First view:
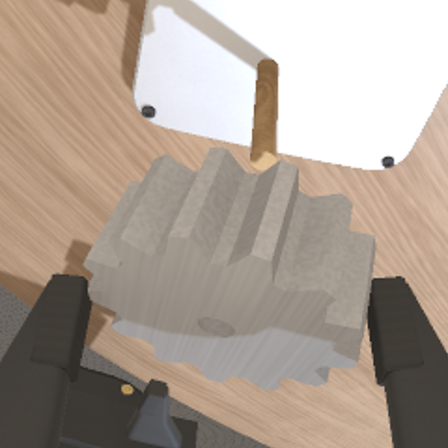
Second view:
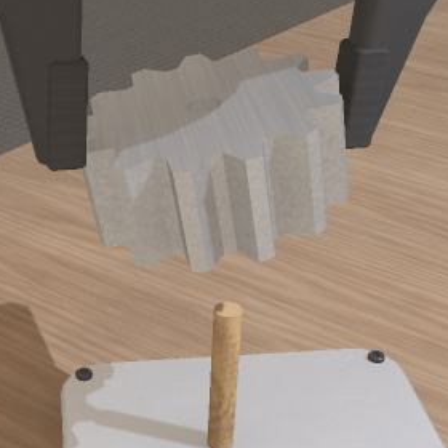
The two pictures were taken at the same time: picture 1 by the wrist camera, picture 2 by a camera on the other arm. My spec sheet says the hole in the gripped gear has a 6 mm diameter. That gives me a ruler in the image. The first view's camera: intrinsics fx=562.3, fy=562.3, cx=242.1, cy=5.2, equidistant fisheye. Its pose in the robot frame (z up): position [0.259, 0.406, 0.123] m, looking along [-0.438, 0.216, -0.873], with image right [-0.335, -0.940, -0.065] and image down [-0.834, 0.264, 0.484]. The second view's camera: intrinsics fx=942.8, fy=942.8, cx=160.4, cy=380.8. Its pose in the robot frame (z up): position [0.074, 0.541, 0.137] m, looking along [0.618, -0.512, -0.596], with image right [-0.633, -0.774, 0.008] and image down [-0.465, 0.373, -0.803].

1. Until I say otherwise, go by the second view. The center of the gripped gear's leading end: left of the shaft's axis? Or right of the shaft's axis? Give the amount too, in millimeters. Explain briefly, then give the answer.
Leading end at x=219, y=199, shaft at x=228, y=309
Gap along the axis ≈ 22.4 mm
Pushed straight on, it lands at x=214, y=307
Its miss has a component of 14.1 px left
Scale that way ≈ 5.27 px/mm
Offset = 14.1 / 5.27 = 2.7 mm
So: Left, 2.7 mm

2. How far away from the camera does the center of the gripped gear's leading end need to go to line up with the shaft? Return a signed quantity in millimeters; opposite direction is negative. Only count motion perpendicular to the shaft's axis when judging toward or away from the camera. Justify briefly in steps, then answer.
The second view: leading end at x=219, y=199, shaft at x=228, y=309
The first view: leading end at x=245, y=243, shaft at x=263, y=161
Let g be the gap along the axis, d the offset away from the second view's camera, and s the offset to the right in the second view
s ≈ -2.7 mm
In the second view it looks 19.2 mm out along the axis: 0.85 g + 0.53 d = 19.2
In the first view it looks 14.7 mm out along the axis: 0.7 g - 0.65 d + 0.28 s = 14.7
Solving: g = 22.4 mm, d = 0.3 mm
So: -0.3

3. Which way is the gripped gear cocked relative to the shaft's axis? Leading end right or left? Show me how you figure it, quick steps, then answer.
Leading end at x=219, y=199
10 mm back along its center line: x=210, y=147
If it were straight, that would be at x=221, y=145
The difference has a component of 10.8 px left
At about 5.9 px/mm, that's 10.8 / 5.9 = 1.8 mm
Its rear end leans asin(1.8 / 10) = 10° that way, so its leading end points right
So: Right

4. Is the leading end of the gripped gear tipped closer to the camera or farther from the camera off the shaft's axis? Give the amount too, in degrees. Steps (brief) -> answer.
If it were straight, the gripped gear would be seen about 64° from end-on
It's seen about 61° from end-on
Its rear end leans 64 - 61 = 3° closer to the camera, so its leading end points farther from the camera
So: Farther, 3 deg
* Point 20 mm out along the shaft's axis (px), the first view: x=259, y=238
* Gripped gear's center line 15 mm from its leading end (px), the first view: x=221, y=313
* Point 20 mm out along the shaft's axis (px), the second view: x=233, y=213
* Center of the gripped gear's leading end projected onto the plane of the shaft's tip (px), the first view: x=252, y=155

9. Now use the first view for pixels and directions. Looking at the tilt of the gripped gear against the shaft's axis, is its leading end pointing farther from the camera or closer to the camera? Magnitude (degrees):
0 deg
